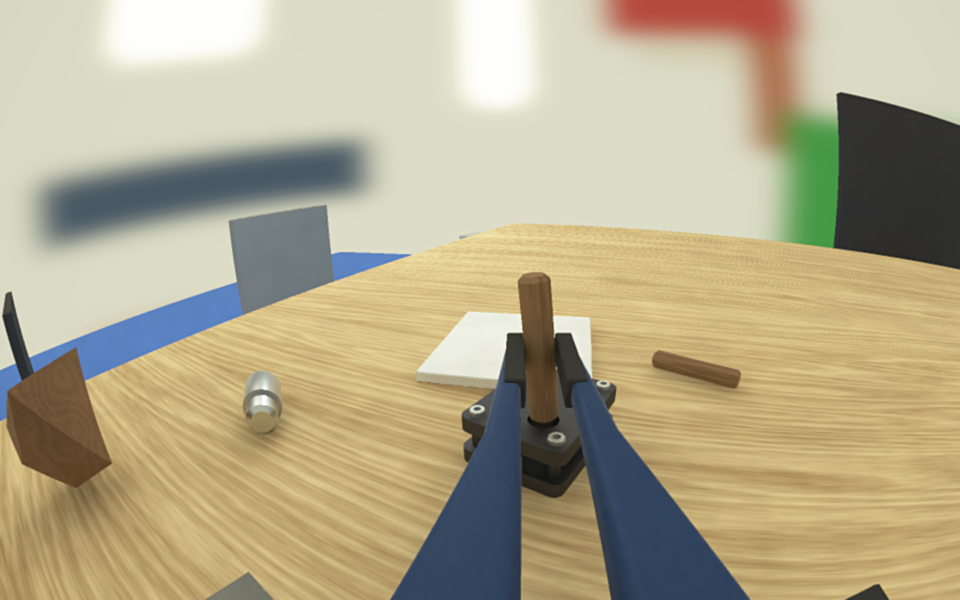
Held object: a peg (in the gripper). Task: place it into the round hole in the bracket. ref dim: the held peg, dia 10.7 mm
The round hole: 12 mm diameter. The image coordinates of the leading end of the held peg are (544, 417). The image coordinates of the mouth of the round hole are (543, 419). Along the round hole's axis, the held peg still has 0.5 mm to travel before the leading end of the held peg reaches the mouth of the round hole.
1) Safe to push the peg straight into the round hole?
No. Tilt the peg's tail end 5.2° right, pivoting on its tip. Then guide it straight in.
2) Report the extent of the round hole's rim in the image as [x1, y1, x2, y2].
[527, 410, 559, 428]
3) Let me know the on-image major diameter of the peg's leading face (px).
20
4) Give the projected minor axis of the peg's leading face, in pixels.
11
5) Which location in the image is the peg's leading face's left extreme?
(534, 418)
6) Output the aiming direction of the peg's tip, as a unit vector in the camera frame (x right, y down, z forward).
[0.12, 0.95, 0.28]
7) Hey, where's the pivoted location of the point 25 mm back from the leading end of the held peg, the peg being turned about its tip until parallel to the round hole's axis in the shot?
(546, 356)
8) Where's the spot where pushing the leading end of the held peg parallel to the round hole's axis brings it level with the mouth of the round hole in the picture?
(544, 418)
